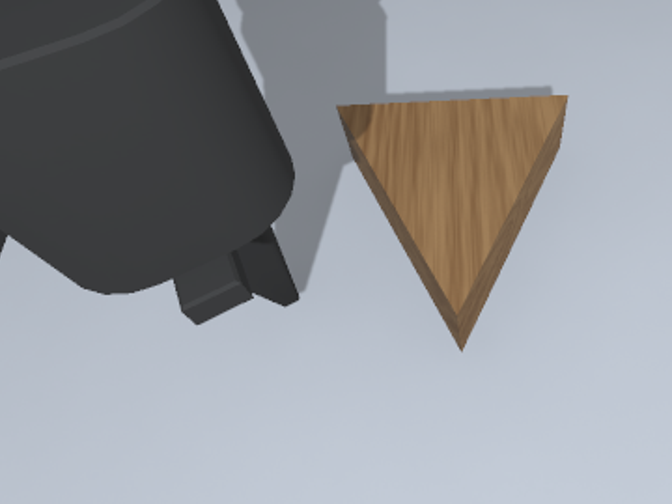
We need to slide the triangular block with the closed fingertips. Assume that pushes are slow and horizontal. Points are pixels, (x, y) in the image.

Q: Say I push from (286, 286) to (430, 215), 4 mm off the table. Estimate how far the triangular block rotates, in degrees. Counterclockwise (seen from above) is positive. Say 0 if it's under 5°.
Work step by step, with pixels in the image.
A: In the image, it goes mostly right.
The center of mass is at (455, 185). Projected to the push's height, it's at (457, 202).
The push's line passes through the center of mass.
Pushing right, through the center of mass, slides it with almost no turn.
Answer: 0
